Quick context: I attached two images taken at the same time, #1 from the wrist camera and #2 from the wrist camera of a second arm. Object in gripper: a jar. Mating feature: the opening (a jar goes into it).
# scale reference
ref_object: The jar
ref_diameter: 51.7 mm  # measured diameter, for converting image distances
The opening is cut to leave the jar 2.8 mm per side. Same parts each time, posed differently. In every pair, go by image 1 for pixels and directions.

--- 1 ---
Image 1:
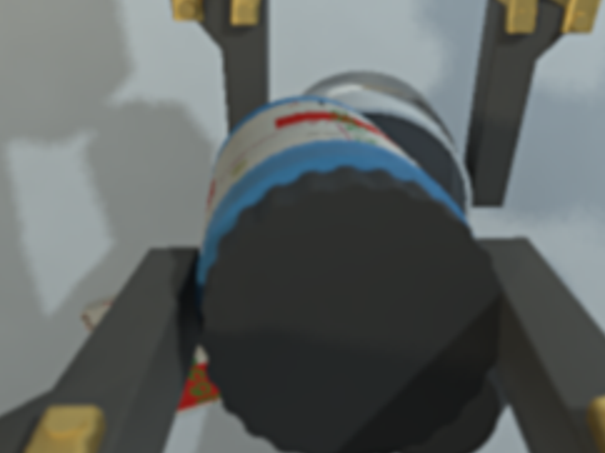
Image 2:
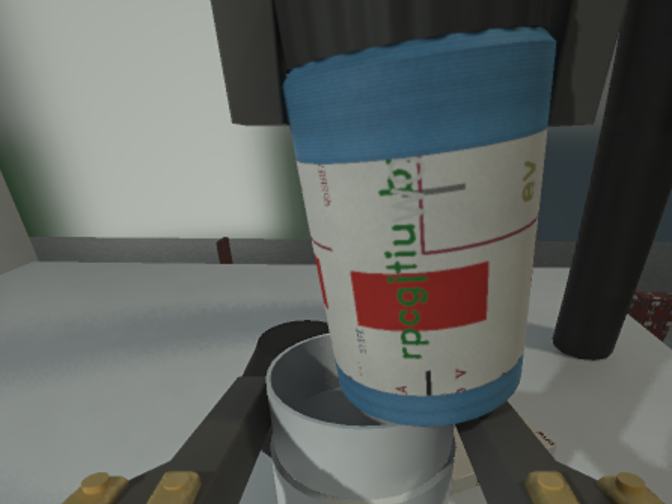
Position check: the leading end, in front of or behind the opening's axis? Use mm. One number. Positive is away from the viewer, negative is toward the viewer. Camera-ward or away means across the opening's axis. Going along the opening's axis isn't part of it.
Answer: -8.9
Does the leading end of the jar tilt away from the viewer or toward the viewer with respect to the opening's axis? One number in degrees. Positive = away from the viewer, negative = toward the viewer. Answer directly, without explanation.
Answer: 3
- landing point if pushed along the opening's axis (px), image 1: x=303, y=182
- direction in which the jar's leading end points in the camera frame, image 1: [-0.09, -0.28, 0.95]

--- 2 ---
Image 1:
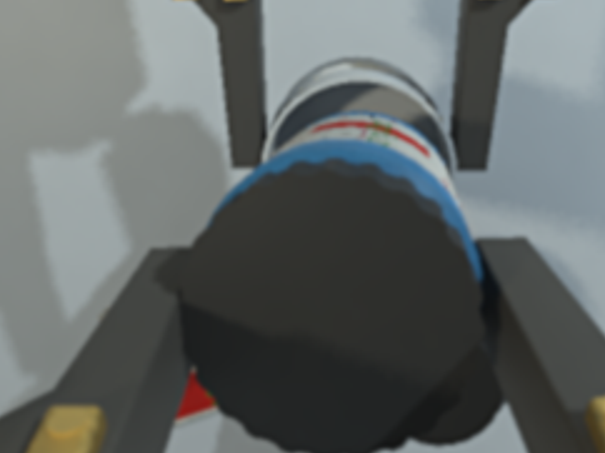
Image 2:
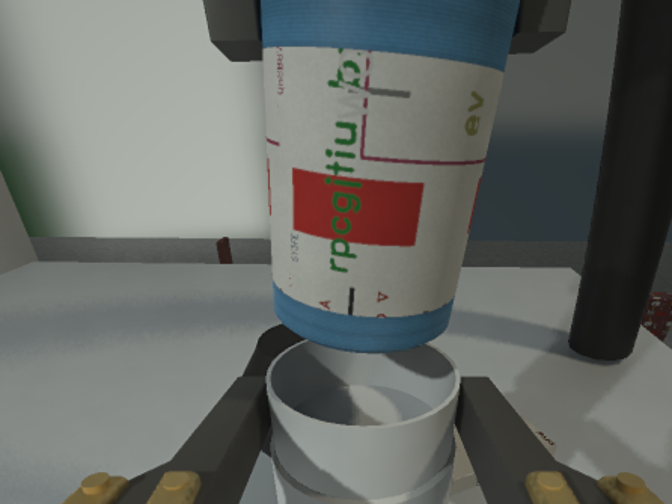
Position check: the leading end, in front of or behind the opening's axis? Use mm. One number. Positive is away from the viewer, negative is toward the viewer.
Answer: 3.4
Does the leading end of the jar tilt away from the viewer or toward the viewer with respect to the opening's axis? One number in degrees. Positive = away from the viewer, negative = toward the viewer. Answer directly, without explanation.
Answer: 4
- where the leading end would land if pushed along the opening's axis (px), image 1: x=358, y=185
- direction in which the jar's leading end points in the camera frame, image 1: [0.15, -0.21, 0.97]

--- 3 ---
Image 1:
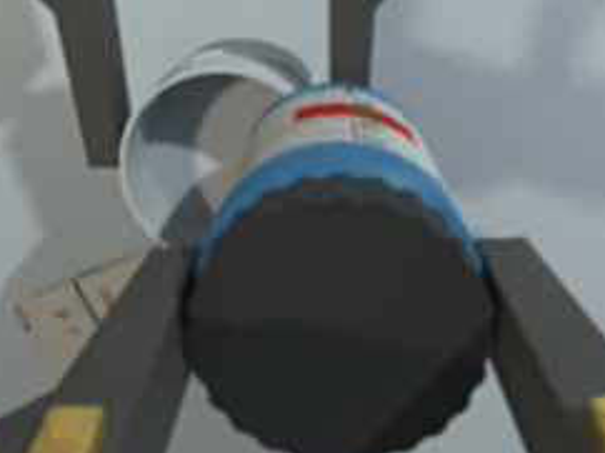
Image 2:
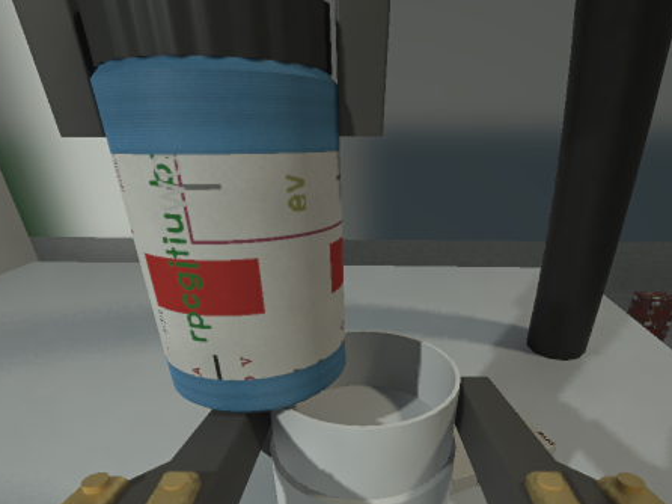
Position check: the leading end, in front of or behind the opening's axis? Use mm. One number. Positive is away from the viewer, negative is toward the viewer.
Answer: -7.9
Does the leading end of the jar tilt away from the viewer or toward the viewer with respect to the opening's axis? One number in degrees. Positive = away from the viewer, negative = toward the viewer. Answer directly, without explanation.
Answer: 0
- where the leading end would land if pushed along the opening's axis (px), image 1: x=333, y=171
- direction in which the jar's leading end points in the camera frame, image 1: [0.03, -0.35, 0.94]

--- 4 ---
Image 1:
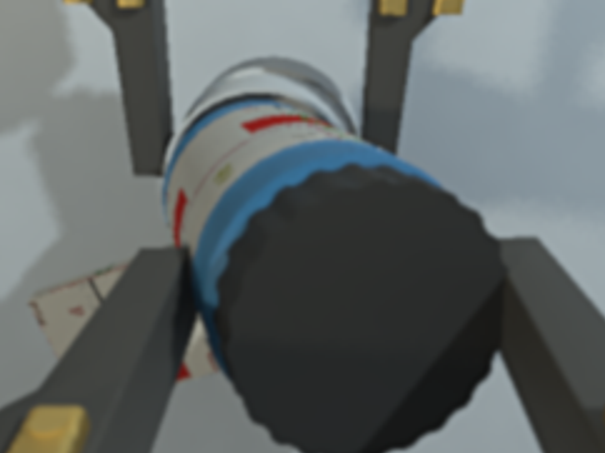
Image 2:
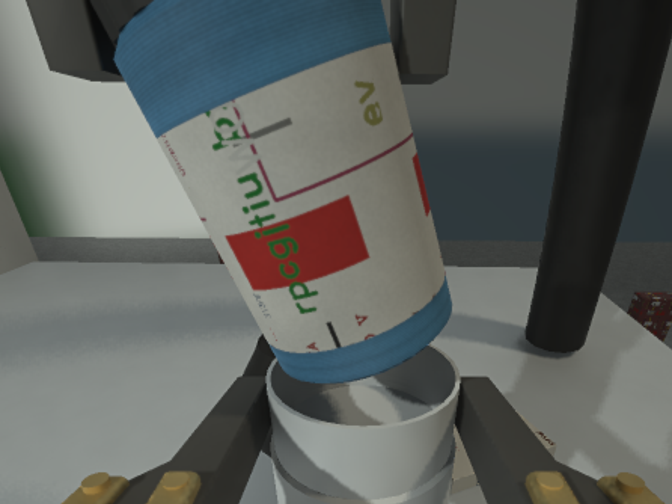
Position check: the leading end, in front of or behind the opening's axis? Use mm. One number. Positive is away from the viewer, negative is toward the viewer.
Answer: -3.1
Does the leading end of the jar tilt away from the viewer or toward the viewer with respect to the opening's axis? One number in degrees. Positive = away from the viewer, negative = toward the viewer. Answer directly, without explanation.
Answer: 10
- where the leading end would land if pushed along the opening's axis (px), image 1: x=260, y=175
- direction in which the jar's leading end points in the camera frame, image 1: [-0.29, -0.26, 0.92]
